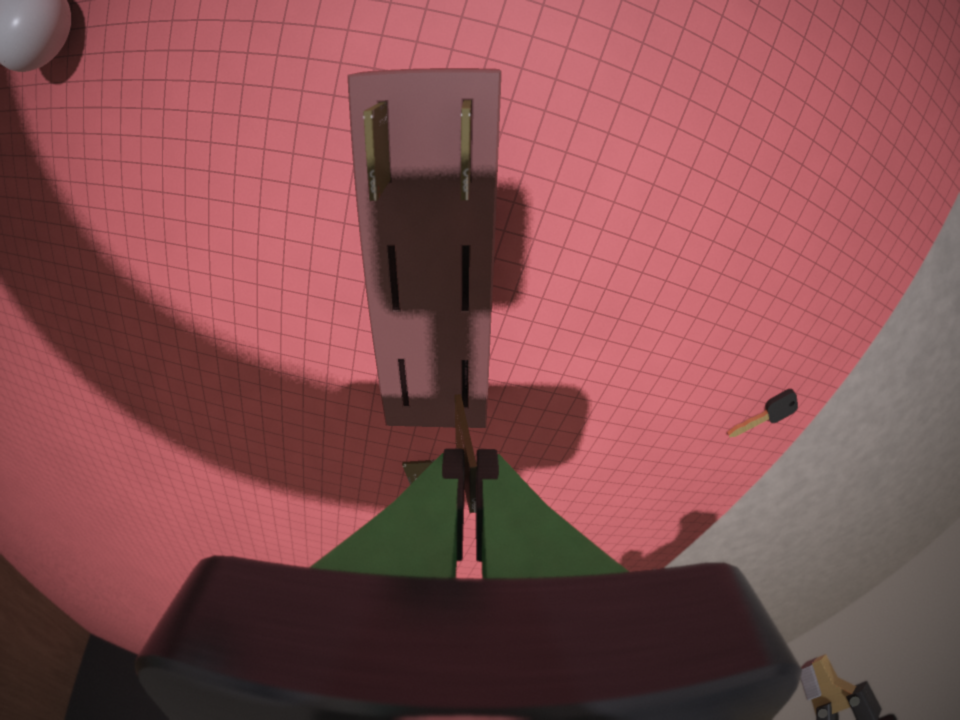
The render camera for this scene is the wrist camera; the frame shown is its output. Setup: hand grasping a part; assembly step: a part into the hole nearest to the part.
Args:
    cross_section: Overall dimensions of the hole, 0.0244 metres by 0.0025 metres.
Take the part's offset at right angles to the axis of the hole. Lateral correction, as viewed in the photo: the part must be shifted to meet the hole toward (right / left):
Right
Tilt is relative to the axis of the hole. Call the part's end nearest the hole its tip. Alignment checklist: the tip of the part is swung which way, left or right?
left
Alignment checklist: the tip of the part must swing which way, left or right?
right
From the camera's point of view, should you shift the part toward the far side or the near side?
The far side
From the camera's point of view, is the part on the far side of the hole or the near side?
The near side
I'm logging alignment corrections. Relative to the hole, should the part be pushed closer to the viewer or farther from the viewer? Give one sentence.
It should be pushed farther from the viewer.
